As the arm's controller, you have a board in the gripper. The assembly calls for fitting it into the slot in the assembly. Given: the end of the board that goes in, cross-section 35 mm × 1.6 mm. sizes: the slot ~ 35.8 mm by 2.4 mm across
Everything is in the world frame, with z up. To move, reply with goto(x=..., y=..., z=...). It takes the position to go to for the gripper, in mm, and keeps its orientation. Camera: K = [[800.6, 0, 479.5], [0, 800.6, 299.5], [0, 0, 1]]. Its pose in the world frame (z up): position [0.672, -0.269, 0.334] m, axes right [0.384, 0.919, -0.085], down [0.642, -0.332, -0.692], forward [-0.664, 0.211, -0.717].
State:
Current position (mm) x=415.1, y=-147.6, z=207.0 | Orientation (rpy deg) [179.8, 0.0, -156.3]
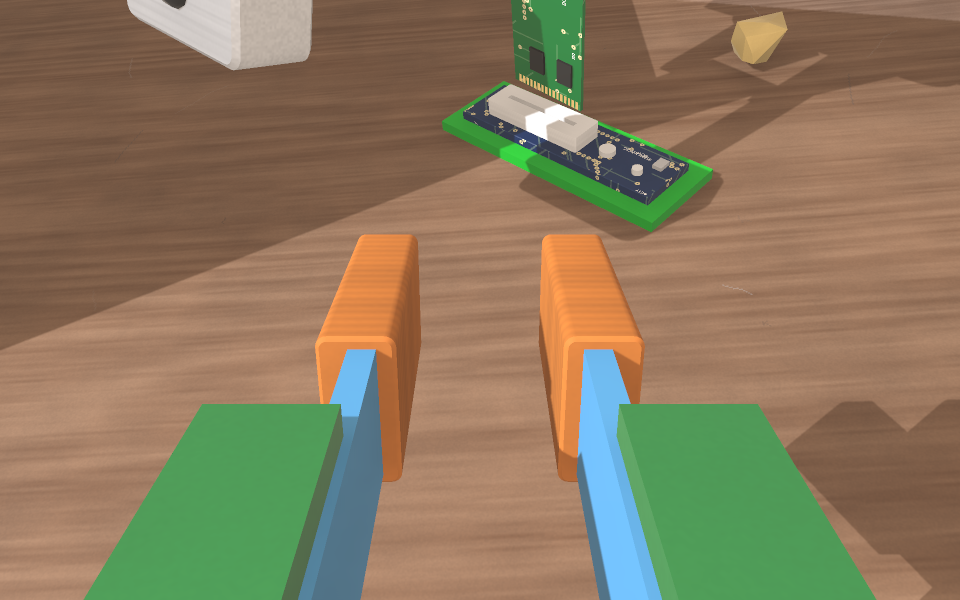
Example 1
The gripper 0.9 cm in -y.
goto(x=415.1, y=-156.6, z=207.0)

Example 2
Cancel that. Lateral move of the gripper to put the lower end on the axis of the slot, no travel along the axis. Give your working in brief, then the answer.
Now at x=415.1, y=-147.6, z=207.0
Move by x=1.3, y=-4.1, z=0.0
x: 415.1 + 1.3 = 416.4
y: -147.6 - 4.1 = -151.7
z: 207.0 + 0.0 = 207.0
Answer: goto(x=416.4, y=-151.7, z=207.0)

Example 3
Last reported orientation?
[179.8, 0.0, -156.3]
